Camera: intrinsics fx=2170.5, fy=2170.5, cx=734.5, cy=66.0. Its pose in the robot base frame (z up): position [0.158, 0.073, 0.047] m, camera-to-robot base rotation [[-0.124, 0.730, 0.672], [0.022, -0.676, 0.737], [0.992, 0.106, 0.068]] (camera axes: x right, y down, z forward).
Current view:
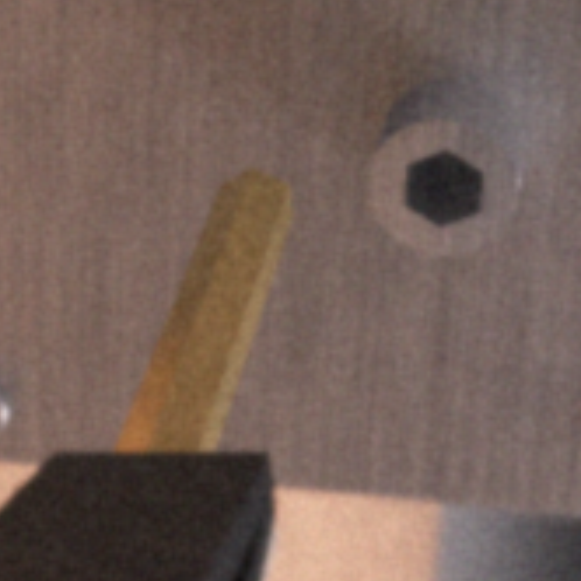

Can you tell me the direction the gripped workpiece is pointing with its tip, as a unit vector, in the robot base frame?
[0.28, 0.96, 0.00]
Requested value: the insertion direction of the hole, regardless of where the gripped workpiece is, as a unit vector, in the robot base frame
[0.34, 0.94, 0.00]
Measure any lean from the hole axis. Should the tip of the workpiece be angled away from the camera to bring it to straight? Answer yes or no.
yes
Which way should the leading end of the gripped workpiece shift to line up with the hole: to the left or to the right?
Right
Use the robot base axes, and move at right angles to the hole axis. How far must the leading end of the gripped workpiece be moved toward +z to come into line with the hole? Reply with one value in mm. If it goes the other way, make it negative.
11.0
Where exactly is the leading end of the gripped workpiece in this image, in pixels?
(257, 199)
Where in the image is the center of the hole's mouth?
(443, 188)
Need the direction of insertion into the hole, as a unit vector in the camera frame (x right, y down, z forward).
[-0.02, -0.39, 0.92]
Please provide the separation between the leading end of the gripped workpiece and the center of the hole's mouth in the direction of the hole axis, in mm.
4.3 mm
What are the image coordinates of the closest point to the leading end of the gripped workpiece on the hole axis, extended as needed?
(436, 219)
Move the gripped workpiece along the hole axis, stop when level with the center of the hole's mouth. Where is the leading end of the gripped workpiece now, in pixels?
(269, 168)
